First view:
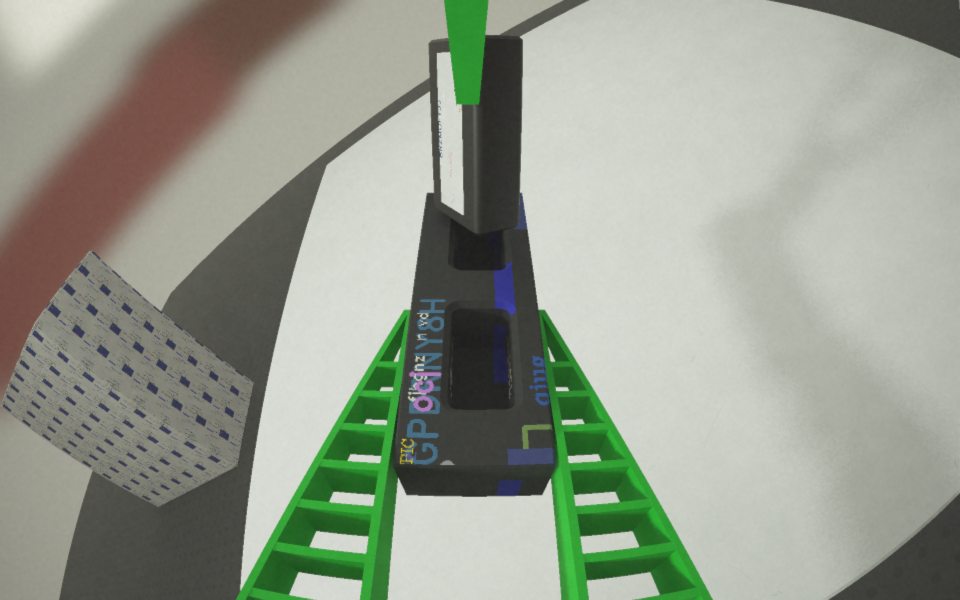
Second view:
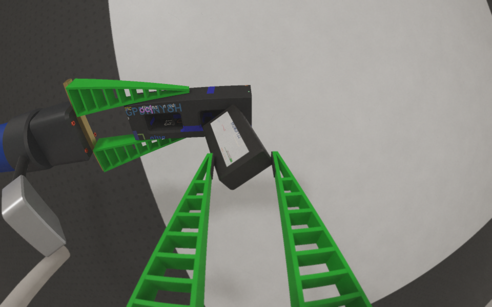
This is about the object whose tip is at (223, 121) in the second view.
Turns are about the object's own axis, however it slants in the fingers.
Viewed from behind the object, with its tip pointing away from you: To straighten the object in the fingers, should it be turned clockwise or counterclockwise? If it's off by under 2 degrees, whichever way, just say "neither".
clockwise

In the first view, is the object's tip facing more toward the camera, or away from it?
away

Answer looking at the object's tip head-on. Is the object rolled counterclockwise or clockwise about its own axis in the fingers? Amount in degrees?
clockwise, 30 degrees
